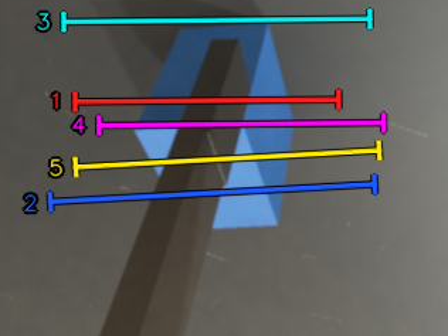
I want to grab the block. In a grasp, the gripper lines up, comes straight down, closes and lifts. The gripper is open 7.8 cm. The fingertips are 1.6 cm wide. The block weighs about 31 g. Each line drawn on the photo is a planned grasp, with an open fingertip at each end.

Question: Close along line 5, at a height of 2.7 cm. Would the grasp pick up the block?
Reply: Yes
